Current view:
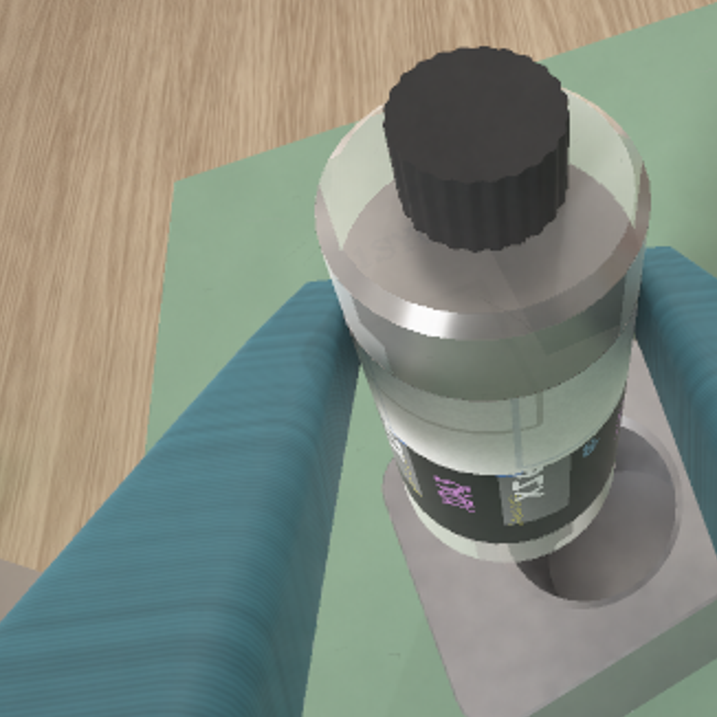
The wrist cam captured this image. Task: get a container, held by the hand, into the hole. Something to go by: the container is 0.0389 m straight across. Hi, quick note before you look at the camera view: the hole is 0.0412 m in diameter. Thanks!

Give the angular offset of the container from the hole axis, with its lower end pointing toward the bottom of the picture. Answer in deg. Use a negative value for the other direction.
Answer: +2.2
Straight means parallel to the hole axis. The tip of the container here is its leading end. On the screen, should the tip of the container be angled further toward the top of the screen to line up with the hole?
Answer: Yes
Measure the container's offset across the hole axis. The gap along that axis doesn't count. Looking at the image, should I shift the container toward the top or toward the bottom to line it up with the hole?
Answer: Shift it toward the top of the image.
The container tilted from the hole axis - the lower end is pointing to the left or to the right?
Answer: Left
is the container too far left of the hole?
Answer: yes
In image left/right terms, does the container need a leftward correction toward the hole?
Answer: No
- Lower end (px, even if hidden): [510, 458]
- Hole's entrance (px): [585, 504]
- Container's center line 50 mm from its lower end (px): [497, 323]
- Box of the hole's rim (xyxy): [500, 419, 673, 598]
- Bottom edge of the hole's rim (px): [586, 599]
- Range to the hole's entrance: 22.2 cm
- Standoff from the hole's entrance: 47.2 mm
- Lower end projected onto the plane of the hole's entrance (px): [576, 528]
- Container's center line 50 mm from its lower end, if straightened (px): [399, 340]
